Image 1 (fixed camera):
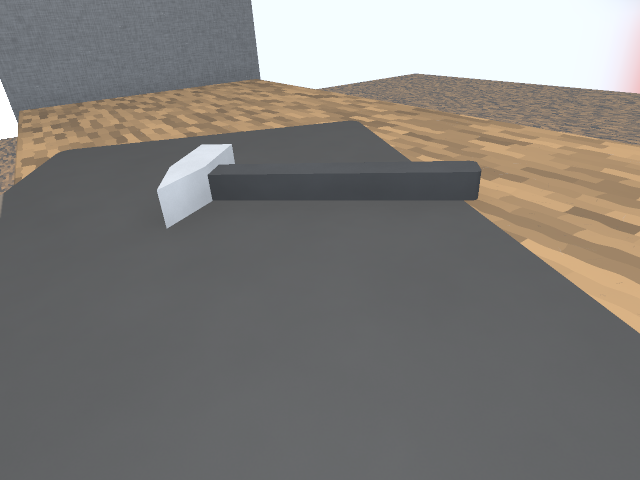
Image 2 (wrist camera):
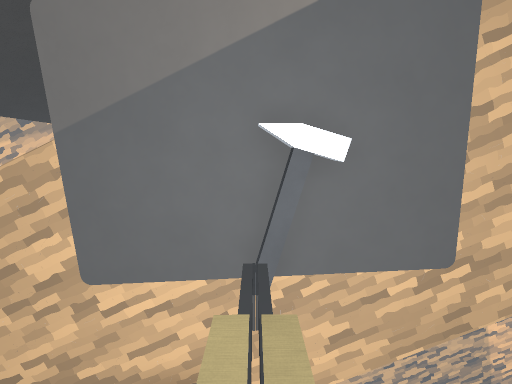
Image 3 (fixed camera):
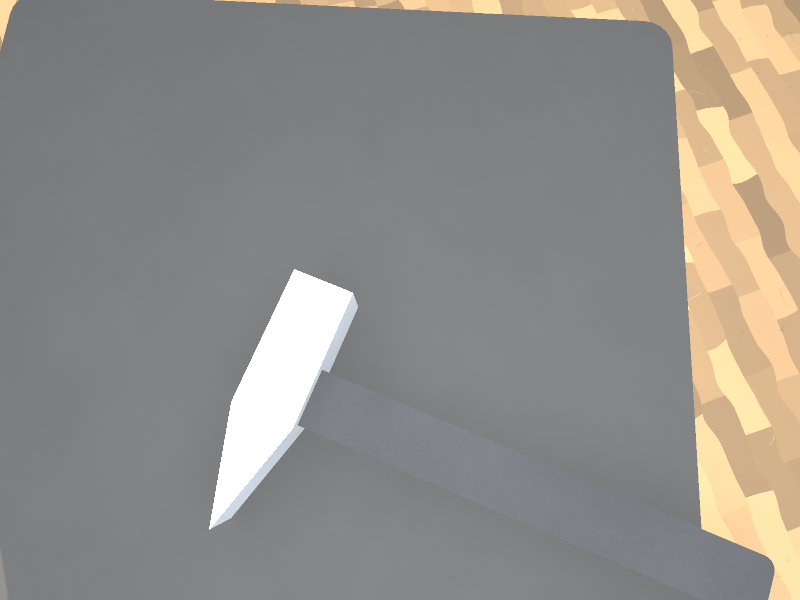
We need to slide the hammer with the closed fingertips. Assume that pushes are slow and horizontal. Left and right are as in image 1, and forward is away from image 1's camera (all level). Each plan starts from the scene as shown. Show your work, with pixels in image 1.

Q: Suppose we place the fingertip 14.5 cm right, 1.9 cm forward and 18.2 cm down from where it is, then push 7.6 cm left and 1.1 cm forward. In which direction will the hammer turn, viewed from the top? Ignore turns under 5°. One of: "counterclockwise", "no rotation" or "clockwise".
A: Center of mass: (214, 177)
Path: (508, 187) to (410, 188)
Looking along the push, its line passes 0.2 cm left of the center of mass.
That leaves almost no lever to turn it.
Answer: no rotation

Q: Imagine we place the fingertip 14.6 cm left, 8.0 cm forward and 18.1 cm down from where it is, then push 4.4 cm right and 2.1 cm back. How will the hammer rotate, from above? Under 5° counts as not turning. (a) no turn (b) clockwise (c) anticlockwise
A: Center of mass: (214, 177)
Path: (170, 181) to (212, 186)
Looking along the push, its line passes 0.1 cm left of the center of mass.
That leaves almost no lever to turn it.
Answer: a
